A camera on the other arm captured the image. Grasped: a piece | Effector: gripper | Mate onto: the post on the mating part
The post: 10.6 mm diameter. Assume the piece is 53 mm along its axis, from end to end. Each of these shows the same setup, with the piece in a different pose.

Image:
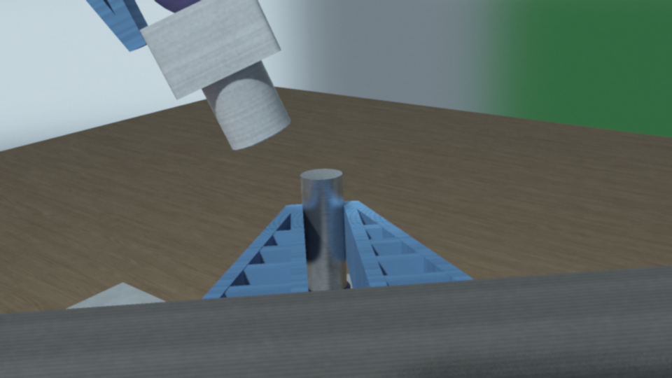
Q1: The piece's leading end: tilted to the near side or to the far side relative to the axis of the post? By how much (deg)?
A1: Far side, 0.3°
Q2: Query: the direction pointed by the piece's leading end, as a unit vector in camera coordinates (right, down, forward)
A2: [0.41, 0.86, 0.29]

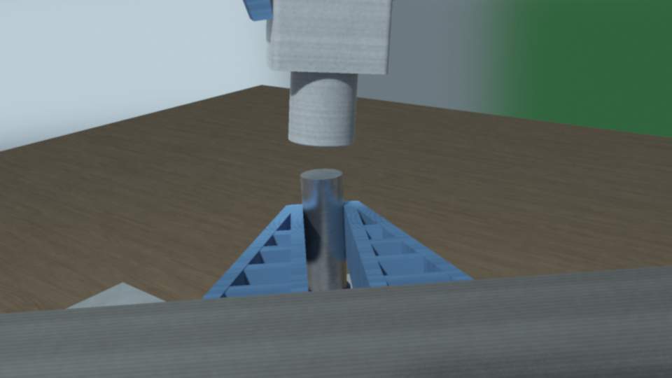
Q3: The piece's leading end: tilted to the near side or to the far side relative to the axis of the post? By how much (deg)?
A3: Near side, 1.6°
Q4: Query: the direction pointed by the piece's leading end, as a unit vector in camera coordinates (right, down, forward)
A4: [-0.05, 0.97, 0.25]

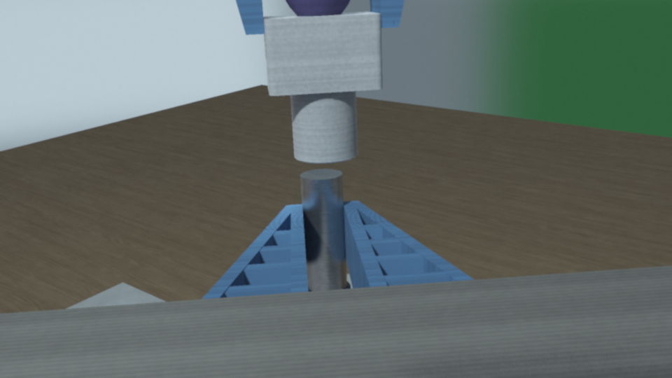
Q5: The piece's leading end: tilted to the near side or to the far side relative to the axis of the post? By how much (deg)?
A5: Far side, 0.4°
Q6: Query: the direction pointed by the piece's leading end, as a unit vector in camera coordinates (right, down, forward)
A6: [0.04, 0.96, 0.29]

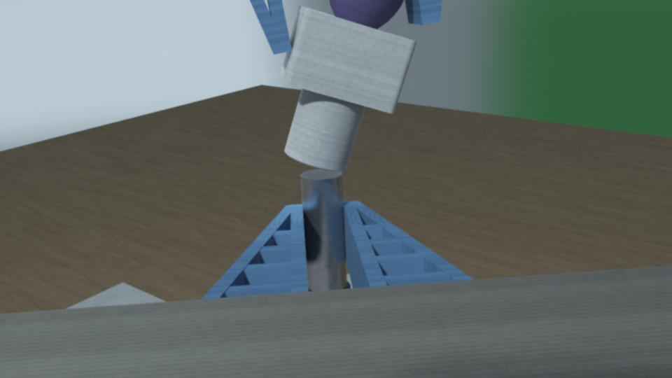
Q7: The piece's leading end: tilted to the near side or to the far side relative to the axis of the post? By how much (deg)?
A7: Near side, 0.5°
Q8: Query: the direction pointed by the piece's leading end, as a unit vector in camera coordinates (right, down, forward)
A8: [-0.28, 0.93, 0.25]

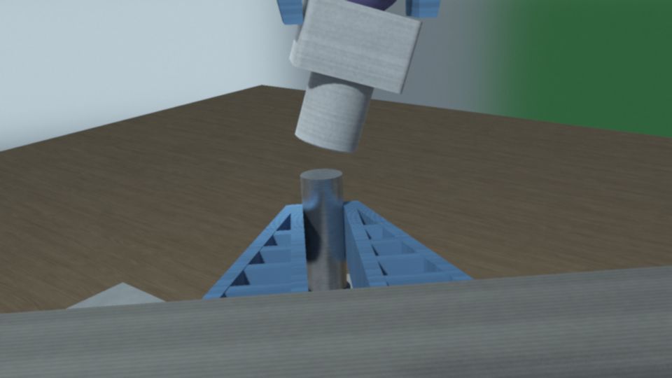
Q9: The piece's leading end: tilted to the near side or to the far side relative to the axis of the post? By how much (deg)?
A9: Near side, 0.6°
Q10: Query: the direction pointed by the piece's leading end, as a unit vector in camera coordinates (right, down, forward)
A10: [-0.26, 0.93, 0.25]

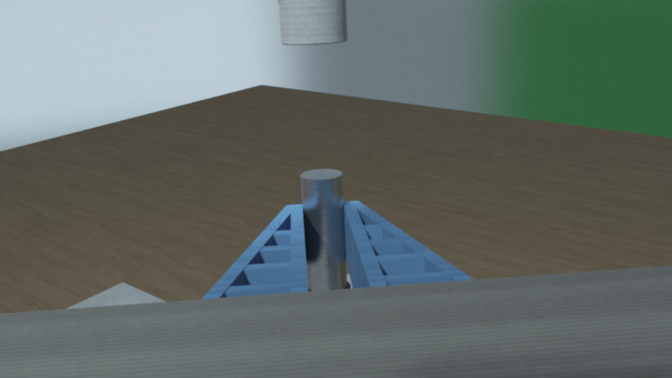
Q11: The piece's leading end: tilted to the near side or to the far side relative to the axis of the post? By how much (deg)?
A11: 0.0°
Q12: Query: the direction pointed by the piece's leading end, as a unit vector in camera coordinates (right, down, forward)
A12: [0.04, 0.96, 0.28]

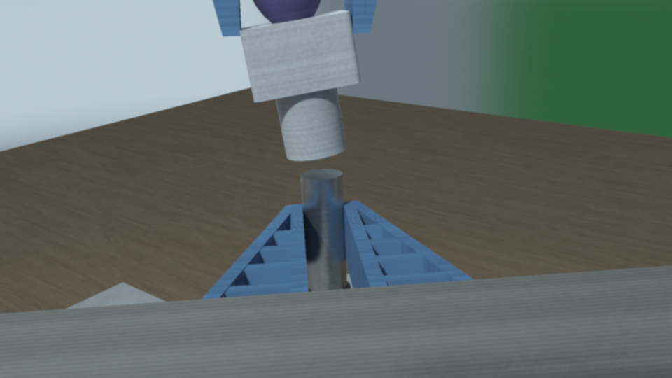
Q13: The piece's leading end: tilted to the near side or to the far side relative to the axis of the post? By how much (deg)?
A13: Far side, 0.4°
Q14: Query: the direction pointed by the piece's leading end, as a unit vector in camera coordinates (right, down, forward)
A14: [0.17, 0.94, 0.29]

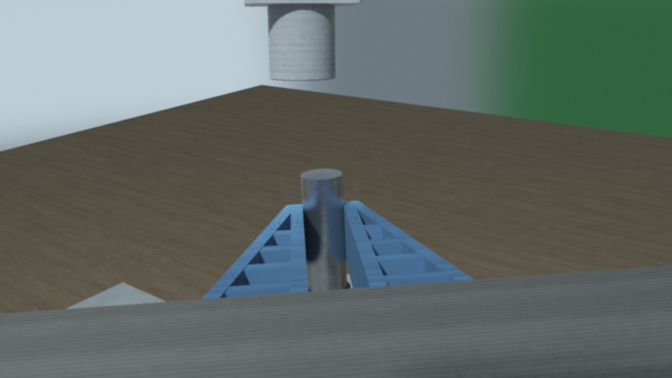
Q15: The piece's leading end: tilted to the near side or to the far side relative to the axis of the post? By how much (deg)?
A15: Near side, 3.0°
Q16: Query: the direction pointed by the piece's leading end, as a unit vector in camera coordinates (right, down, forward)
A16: [0.01, 0.97, 0.23]
